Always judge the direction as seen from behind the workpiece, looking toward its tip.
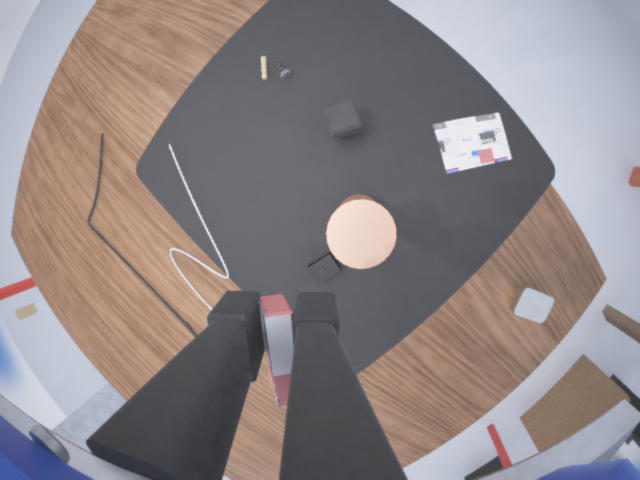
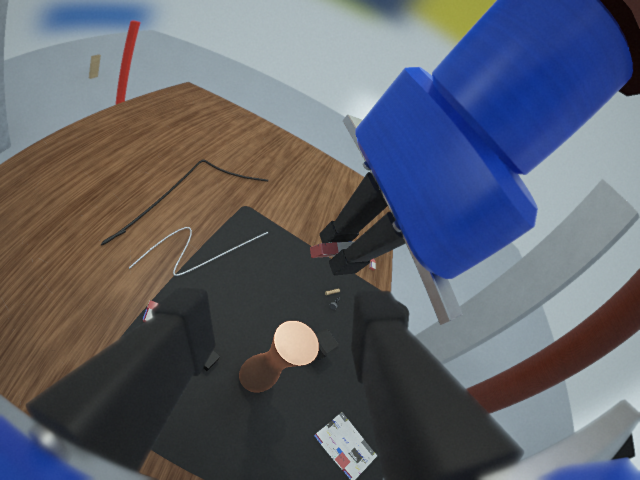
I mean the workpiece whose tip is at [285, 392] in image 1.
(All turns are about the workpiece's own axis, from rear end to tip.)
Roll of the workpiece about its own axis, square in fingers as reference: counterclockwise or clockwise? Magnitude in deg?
18° counterclockwise
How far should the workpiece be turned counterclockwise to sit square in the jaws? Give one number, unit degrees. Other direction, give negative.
-18
